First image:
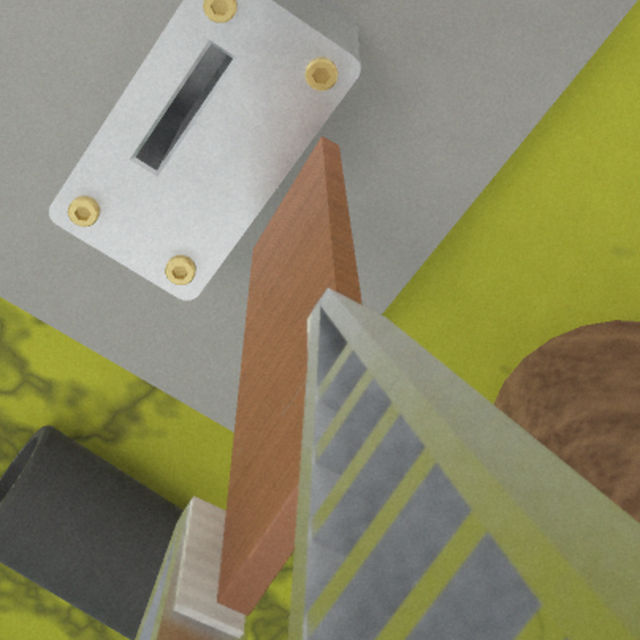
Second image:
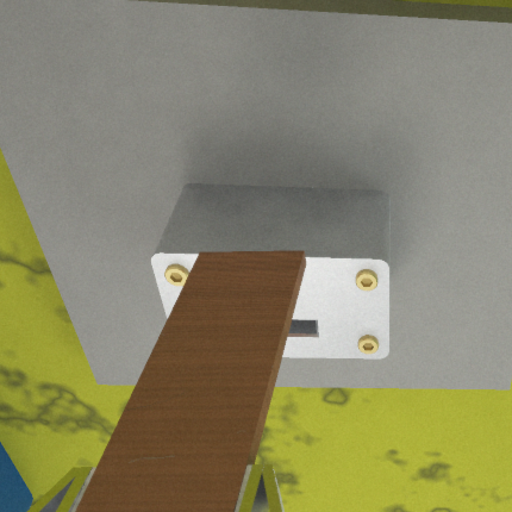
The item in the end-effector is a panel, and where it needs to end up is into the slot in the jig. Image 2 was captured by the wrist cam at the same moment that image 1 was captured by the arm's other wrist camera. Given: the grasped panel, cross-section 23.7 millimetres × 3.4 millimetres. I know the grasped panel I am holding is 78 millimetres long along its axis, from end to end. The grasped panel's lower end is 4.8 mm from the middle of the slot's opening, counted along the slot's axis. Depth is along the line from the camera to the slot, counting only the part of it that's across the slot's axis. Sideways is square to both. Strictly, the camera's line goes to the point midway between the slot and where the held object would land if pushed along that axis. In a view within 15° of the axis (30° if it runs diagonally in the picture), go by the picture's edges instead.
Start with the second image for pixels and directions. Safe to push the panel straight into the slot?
No. Tilt the panel's rear end 3° right, pivoting on its tip. Roll it 4° clockwise, as seen from its rear end. Shift the panel 6.7 mm right and 22.9 mm farther from the camera. Then slide it straight in.
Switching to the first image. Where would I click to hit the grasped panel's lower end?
(295, 197)
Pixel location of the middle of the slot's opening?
(182, 110)
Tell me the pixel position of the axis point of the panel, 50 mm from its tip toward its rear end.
(295, 353)
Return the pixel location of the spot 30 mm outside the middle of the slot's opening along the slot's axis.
(148, 174)
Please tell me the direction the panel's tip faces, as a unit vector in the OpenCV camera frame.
[-0.03, -0.30, 0.95]
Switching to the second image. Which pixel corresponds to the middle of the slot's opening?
(267, 327)
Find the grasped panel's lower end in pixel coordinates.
(253, 257)
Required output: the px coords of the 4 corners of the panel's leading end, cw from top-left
(199, 251), (304, 250), (306, 263), (203, 264)
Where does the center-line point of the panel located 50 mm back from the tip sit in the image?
(198, 406)
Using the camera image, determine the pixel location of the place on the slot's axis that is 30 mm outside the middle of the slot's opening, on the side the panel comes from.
(250, 409)
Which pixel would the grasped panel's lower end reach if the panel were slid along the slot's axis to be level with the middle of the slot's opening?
(256, 246)
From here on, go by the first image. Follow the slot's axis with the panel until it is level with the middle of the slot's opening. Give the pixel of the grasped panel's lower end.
(296, 186)
